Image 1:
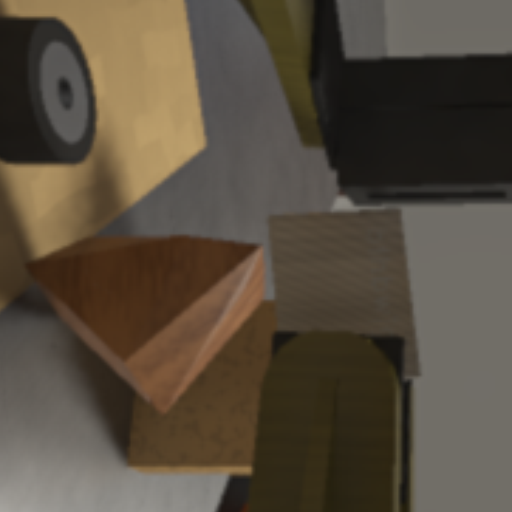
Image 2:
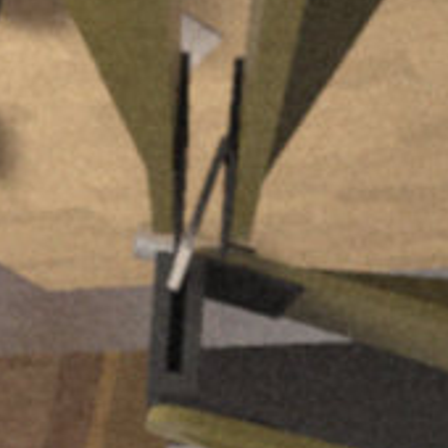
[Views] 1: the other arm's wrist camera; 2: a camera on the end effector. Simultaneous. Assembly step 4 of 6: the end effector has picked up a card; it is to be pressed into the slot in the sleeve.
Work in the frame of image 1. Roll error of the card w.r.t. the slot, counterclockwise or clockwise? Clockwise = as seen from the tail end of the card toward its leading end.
clockwise
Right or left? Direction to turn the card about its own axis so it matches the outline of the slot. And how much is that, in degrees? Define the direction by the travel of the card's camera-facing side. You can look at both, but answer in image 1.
left, 15°
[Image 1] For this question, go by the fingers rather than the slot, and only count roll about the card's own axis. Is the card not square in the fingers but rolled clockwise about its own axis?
yes
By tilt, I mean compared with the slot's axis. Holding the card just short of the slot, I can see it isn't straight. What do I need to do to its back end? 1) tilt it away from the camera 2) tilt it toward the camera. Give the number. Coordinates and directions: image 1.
1
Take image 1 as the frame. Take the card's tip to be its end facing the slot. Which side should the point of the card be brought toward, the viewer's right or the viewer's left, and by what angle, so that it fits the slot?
The viewer's right, 7°
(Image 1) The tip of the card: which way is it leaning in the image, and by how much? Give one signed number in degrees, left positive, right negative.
7°
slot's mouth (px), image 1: (435, 195)
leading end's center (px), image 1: (334, 213)
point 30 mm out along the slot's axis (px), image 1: (433, 358)
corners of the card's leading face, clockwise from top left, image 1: (267, 214), (400, 207), (399, 211), (268, 219)
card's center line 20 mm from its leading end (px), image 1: (346, 318)
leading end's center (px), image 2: (189, 240)
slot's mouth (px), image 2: (176, 319)
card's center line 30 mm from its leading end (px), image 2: (205, 195)
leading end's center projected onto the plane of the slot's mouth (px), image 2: (188, 246)
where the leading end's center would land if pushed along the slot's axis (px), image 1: (335, 194)
